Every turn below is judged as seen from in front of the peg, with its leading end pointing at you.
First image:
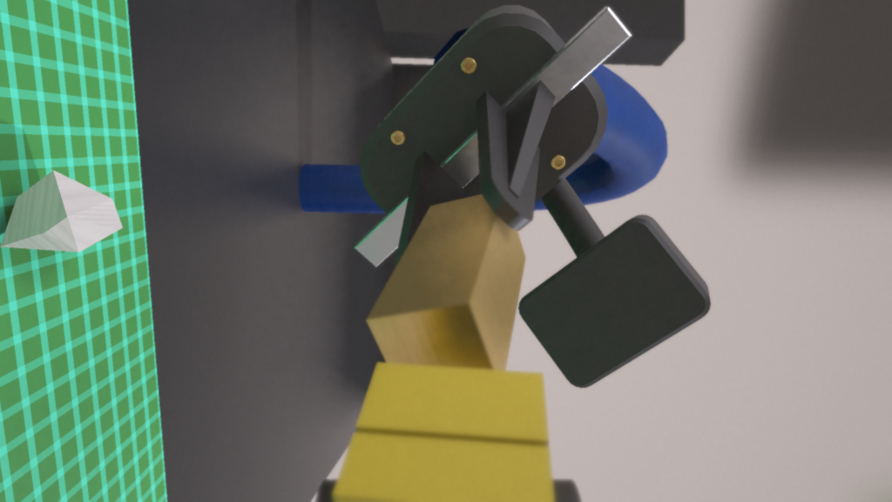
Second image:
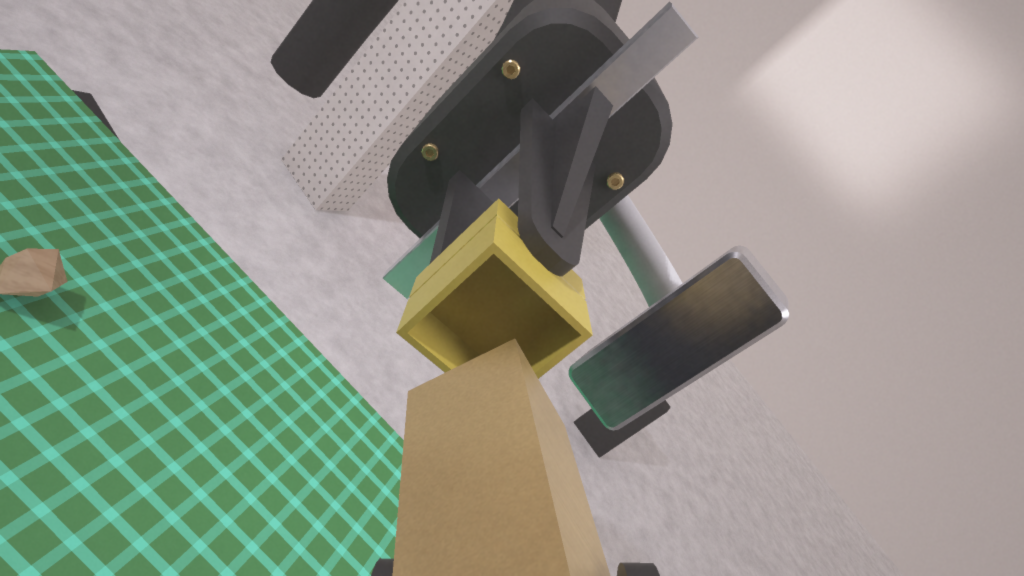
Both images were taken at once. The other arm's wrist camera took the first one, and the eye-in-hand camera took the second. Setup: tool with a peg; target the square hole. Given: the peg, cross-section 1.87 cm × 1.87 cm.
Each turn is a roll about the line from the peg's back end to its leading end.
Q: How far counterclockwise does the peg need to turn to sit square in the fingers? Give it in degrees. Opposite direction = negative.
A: 27
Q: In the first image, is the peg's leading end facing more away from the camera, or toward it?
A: toward
